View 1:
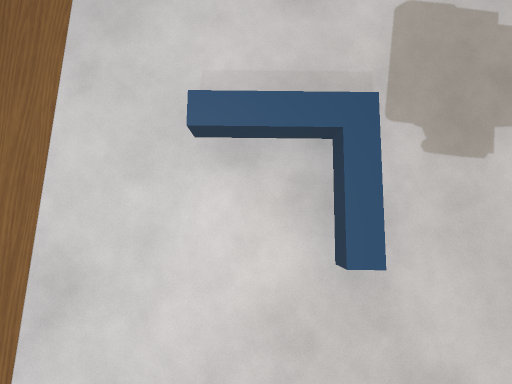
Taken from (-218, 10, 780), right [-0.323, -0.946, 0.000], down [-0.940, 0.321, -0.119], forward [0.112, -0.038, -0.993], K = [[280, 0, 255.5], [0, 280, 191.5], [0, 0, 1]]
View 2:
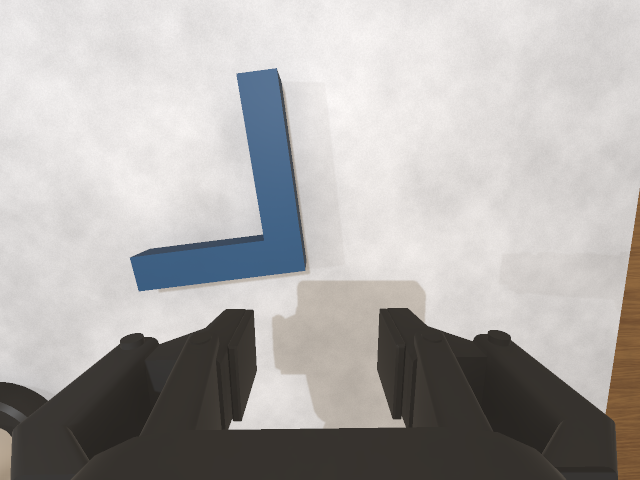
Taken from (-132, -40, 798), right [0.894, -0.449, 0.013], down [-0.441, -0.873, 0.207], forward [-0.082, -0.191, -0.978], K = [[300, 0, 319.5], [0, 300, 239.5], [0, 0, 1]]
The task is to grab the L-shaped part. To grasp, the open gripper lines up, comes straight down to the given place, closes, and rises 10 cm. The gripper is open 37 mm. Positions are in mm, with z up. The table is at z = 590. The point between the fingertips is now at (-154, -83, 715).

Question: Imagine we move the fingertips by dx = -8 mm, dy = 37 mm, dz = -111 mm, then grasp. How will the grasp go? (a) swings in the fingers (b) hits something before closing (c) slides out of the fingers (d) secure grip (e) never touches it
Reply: d

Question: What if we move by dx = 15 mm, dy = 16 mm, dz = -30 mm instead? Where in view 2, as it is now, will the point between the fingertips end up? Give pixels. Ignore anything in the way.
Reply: (334, 249)

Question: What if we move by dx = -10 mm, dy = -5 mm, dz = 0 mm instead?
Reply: (295, 367)

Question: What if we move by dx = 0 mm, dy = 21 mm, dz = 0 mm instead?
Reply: (283, 280)

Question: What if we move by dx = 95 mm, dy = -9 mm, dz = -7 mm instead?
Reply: (607, 224)

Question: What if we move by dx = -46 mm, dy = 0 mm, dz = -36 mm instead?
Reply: (221, 339)

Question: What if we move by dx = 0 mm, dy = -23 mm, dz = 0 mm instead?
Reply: (348, 397)

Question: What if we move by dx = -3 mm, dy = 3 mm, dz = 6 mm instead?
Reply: (303, 346)

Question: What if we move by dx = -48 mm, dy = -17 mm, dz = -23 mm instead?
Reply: (229, 393)
